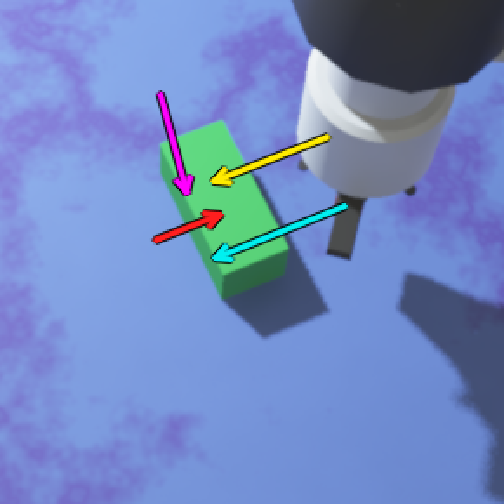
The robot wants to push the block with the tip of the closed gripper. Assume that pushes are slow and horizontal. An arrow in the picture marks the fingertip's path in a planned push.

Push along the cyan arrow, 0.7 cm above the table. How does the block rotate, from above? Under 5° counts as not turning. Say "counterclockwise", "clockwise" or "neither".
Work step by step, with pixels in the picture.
The push goes from (344, 206) to (215, 258).
In the picture, it goes mostly left.
The center of mass is at (221, 209). Projected to the push's height, it's at (221, 216).
The push's line passes below the center of mass.
Pushing left, below the center of mass, turns it clockwise.
Answer: clockwise
